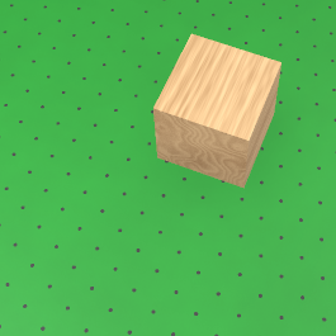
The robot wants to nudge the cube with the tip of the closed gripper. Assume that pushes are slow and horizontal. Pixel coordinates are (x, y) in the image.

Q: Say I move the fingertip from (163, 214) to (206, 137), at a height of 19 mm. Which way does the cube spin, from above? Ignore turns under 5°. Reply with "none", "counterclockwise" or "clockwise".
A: none

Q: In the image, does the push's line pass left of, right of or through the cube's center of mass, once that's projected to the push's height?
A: Through it

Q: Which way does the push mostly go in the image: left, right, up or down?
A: up
